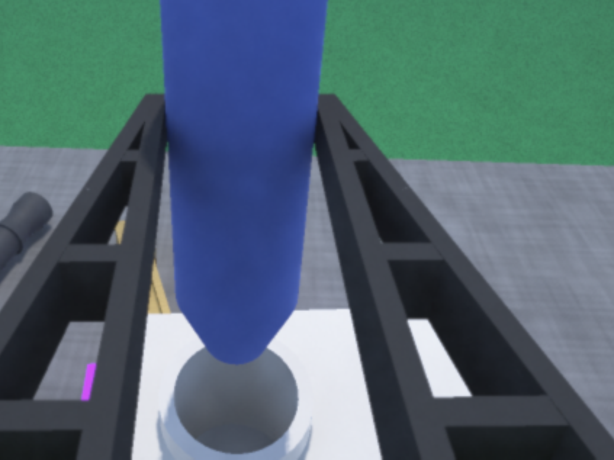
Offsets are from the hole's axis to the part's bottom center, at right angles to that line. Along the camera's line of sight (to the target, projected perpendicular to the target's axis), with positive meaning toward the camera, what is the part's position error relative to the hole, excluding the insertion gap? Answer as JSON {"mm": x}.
{"mm": -7.3}
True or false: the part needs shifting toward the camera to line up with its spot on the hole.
True
